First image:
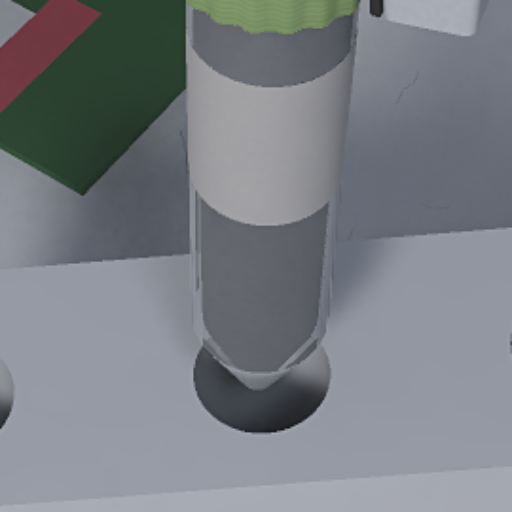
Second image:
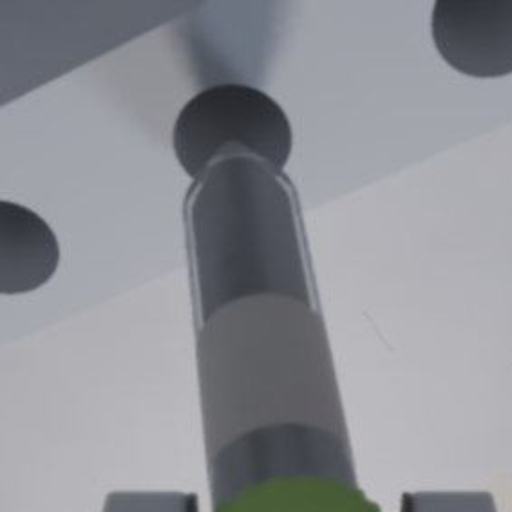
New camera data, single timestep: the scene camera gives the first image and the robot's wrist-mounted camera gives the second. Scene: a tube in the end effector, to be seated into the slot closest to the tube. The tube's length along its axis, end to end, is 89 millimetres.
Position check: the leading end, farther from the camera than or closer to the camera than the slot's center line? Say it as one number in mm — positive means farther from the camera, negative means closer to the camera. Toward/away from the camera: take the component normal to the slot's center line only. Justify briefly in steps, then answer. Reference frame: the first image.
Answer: The first image: leading end at (257,375), slot at (261,373)
The second image: leading end at (232,153), slot at (232,140)
Let g be the gap along the axis, d the offset away from the first image's camera, and s the offset to the right in the first image
s ≈ -0.6 mm
In the first image it looks -0.3 mm out along the axis: 0.53 g + 0.85 d = -0.3
In the second image it looks 1.7 mm out along the axis: 0.5 g - 0.78 d - 0.36 s = 1.7
Solving: g = 1.2 mm, d = -1.1 mm
Final answer: -1.1
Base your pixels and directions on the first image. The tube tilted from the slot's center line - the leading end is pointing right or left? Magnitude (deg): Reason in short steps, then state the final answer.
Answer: Leading end at (257,375)
50 mm back along its center line: (267,125)
If it were straight, that would be at (239,115)
The difference has a component of 27.5 px right
At about 9.87 px/mm, that's 27.5 / 9.87 = 2.8 mm
Its rear end leans asin(2.8 / 50) = 3° that way, so its leading end points left
Final answer: Left, 3°
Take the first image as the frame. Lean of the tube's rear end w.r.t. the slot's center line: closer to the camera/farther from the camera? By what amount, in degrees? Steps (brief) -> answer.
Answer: Leading end at (257,375)
50 mm back along its center line: (267,125)
If it were straight, that would be at (239,115)
The difference has a component of 10.9 px closer to the camera
At about 7.53 px/mm, that's 10.9 / 7.53 = 1.4 mm
Its rear end leans asin(1.4 / 50) = 2° that way, so its leading end points farther from the camera
Final answer: Closer, 2°
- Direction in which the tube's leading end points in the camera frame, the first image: [0.02, 0.61, 0.79]
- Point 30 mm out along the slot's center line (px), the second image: (237,265)
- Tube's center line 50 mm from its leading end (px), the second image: (267,382)
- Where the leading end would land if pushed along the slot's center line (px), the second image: (232,148)
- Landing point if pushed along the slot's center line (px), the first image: (257,381)
